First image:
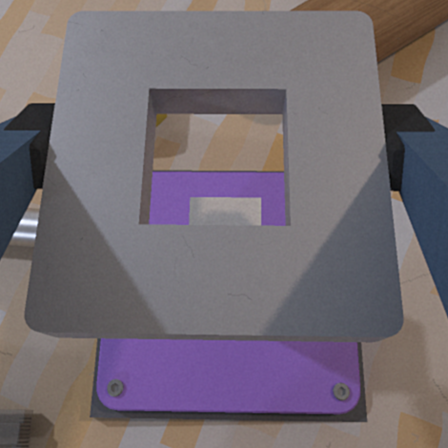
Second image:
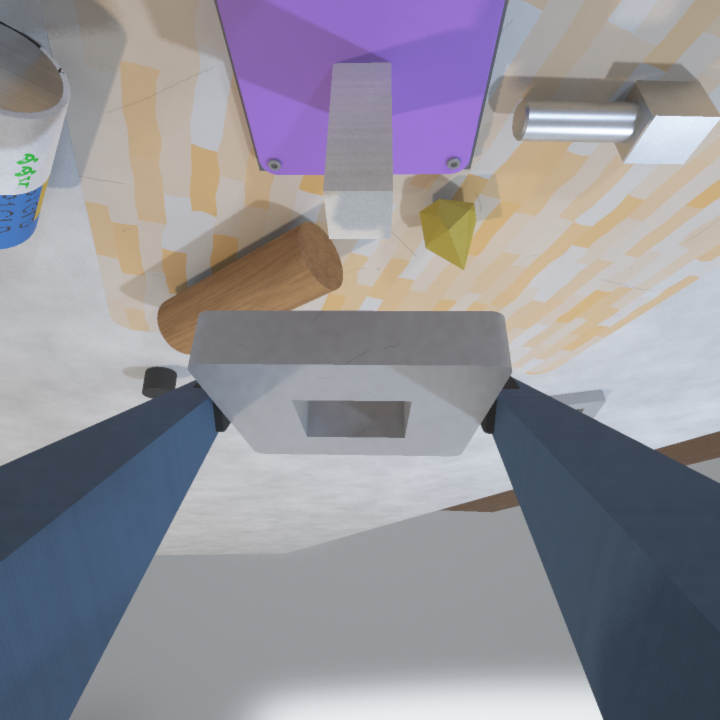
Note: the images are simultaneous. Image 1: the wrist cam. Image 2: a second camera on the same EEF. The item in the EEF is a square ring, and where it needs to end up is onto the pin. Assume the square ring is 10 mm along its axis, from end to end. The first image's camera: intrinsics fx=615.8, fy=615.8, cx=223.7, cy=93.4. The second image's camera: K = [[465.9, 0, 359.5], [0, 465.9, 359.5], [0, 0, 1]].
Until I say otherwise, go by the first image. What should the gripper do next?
It's lined up and straight, so push it straight on.
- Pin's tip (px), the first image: (224, 232)
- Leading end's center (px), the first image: (218, 174)
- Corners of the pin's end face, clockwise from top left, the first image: (190, 197), (260, 197), (261, 270), (187, 269)
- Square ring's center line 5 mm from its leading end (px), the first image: (217, 164)
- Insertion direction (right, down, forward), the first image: [0.02, 0.44, 0.90]
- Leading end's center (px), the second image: (355, 375)
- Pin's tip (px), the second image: (359, 216)
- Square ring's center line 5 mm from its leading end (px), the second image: (354, 398)
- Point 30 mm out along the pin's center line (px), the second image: (356, 318)
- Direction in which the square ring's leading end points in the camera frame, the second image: [0.02, -0.89, 0.45]
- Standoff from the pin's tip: 44.4 mm
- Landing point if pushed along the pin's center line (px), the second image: (359, 213)
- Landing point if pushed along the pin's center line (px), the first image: (224, 237)
